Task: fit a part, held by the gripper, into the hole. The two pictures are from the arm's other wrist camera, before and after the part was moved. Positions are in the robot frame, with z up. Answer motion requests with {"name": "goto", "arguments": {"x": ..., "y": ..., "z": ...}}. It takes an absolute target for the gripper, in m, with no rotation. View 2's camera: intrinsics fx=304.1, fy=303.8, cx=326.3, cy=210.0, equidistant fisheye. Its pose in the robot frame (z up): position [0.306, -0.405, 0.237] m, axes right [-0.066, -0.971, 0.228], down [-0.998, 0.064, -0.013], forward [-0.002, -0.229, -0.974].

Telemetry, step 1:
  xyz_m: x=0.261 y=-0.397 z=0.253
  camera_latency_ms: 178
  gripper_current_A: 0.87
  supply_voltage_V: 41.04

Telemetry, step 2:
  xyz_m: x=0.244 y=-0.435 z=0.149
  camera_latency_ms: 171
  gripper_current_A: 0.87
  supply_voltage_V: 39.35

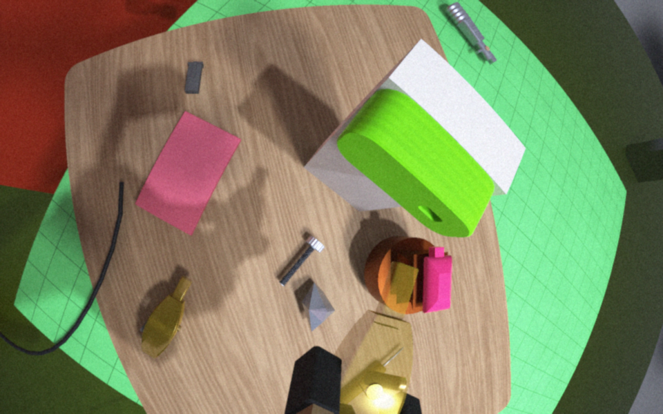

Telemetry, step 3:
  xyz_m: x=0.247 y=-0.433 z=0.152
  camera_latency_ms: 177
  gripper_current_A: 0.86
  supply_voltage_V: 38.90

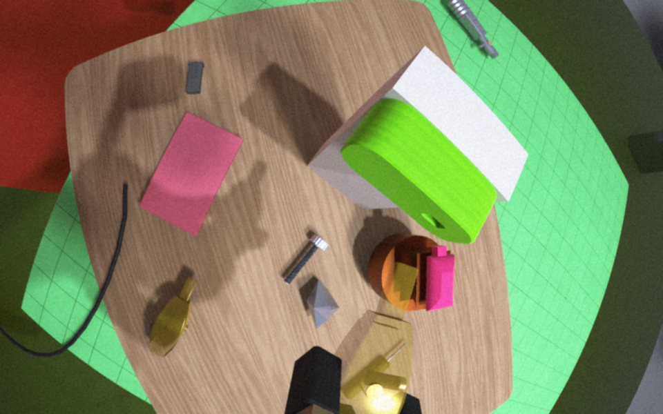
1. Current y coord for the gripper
-0.433
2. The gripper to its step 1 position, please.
{"name": "goto", "arguments": {"x": 0.261, "y": -0.397, "z": 0.253}}
